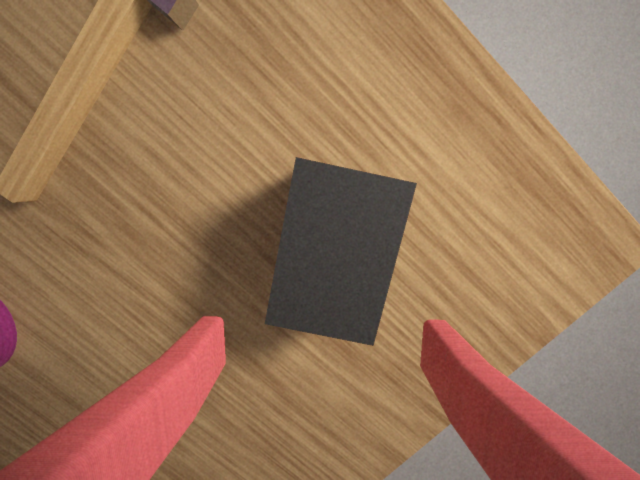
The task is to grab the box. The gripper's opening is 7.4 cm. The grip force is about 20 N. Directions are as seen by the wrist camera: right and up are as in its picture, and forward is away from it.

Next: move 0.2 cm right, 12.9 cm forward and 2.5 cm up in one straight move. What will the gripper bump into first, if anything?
The box

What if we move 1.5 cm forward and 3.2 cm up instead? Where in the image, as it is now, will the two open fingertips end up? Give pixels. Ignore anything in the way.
(235, 254) and (409, 256)

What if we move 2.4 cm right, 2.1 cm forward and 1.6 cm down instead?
(293, 362) and (459, 365)

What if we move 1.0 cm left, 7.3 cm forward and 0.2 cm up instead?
(245, 298) and (364, 300)

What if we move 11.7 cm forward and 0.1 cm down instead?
(273, 290) and (368, 291)
